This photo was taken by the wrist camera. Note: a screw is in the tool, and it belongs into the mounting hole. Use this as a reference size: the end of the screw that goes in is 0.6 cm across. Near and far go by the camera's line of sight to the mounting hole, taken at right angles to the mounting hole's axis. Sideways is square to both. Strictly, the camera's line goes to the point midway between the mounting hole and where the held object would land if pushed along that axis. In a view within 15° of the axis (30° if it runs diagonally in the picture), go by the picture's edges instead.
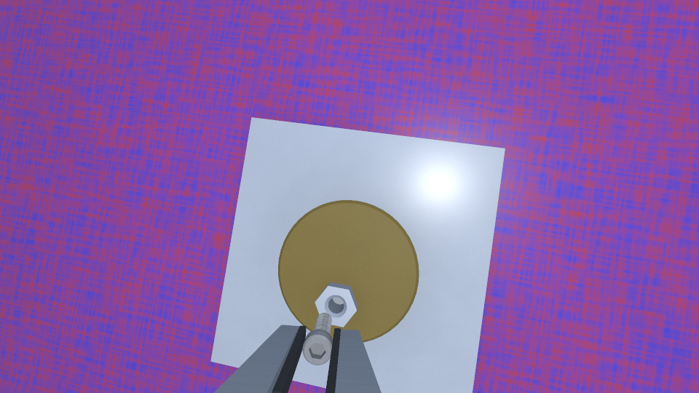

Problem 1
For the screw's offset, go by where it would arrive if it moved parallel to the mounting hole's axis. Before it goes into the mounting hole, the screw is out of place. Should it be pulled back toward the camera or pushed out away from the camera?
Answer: Pulled back

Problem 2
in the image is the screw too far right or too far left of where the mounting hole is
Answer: too far left

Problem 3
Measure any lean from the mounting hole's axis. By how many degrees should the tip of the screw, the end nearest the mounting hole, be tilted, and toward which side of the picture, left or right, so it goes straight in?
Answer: 5° to the right

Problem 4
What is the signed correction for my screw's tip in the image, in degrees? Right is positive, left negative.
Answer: 5°

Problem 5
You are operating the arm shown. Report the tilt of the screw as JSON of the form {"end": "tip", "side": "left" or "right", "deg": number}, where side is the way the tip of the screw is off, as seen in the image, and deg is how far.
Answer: {"end": "tip", "side": "left", "deg": 5}
